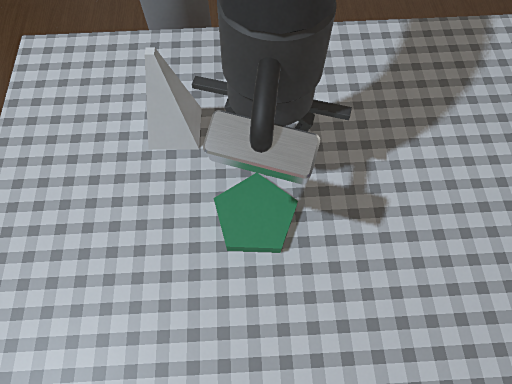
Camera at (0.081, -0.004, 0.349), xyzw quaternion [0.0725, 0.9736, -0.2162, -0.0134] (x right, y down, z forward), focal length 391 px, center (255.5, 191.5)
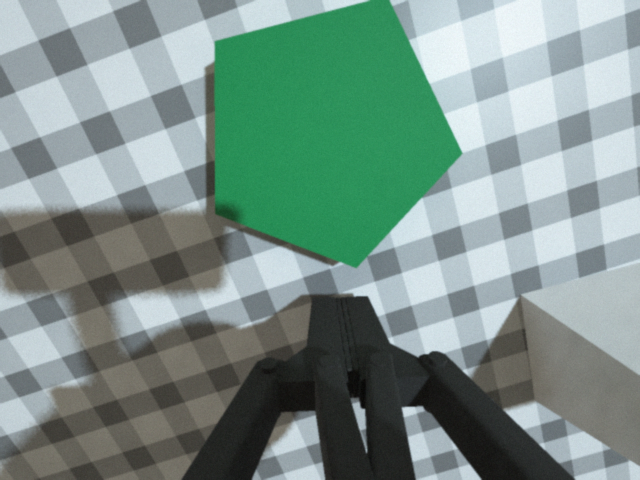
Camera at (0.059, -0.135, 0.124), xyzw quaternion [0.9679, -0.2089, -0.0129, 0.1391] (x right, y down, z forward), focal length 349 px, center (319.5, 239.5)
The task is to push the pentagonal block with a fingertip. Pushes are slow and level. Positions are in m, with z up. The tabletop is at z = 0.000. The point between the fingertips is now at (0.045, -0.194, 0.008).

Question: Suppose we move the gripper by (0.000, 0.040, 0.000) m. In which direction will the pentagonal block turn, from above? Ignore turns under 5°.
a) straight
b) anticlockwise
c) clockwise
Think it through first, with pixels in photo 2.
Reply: The push goes from (340, 308) to (294, 210).
In photo 2, it goes mostly up.
The center of mass is at (326, 142).
The push's line passes left of the center of mass.
Pushing up, left of the center of mass, turns it clockwise.
Answer: c

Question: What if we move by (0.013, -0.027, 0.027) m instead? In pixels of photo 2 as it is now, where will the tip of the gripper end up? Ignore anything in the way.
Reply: (420, 404)
